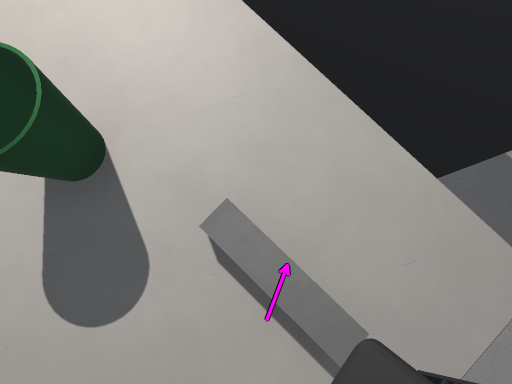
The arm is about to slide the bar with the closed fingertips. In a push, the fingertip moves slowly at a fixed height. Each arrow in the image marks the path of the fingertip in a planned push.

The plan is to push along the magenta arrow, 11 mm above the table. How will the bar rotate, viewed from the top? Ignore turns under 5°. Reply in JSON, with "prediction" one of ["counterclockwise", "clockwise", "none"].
{"prediction": "counterclockwise"}
